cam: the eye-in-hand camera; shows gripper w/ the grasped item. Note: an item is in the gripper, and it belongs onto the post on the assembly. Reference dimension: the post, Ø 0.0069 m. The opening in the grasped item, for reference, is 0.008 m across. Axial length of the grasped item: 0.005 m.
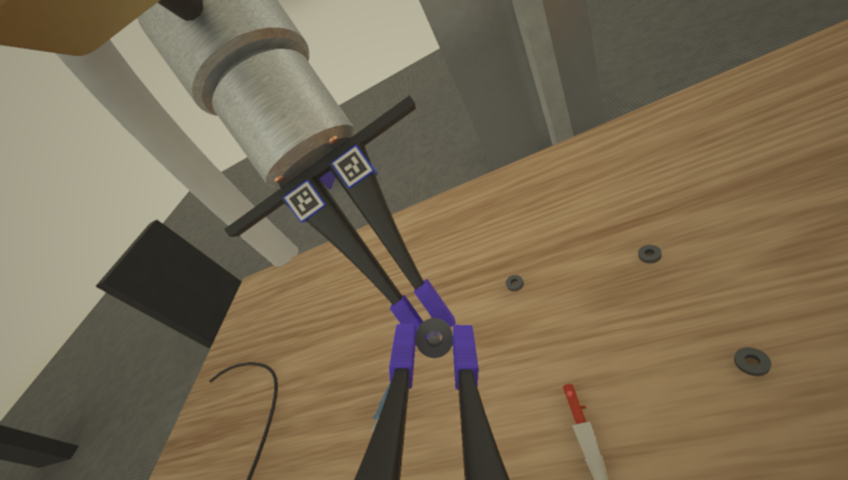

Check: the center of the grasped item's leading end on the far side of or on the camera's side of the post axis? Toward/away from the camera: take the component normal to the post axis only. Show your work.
Leading end at [434, 336], post at [434, 342]
Gap along the axis ≈ 2.5 mm
Pushed straight on, it lands at [434, 334]
Its miss has a component of 7.9 px towards the camera
Scale that way ≈ 1.94 px/mm
Offset = 7.9 / 1.94 = 4.1 mm
So: Camera's side
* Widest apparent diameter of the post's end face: 14 px
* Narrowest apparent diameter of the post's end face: 13 px
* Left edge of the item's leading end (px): [415, 335]
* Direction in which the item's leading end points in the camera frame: [0.04, 0.03, 1.00]
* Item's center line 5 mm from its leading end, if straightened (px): [434, 339]
